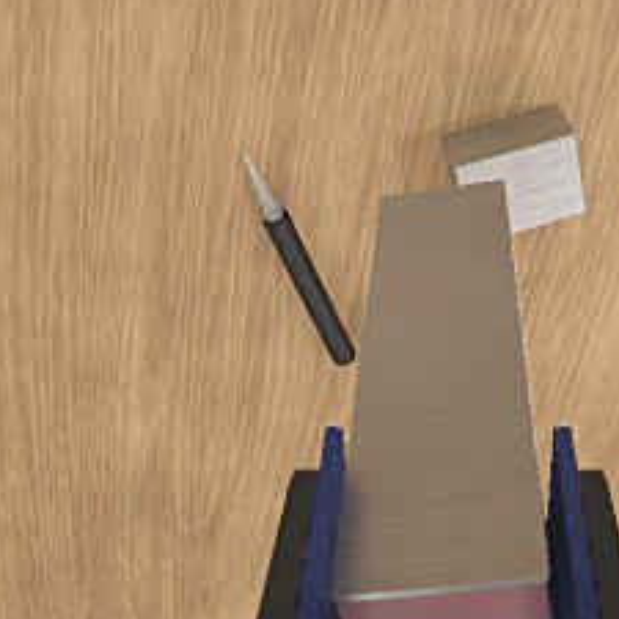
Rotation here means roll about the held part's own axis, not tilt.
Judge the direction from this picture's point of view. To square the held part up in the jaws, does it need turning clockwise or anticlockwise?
clockwise
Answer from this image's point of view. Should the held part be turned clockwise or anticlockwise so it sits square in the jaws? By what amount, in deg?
9° clockwise
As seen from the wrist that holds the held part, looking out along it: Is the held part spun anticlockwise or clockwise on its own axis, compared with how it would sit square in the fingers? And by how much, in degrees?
9° anticlockwise
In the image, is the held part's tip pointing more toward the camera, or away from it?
away
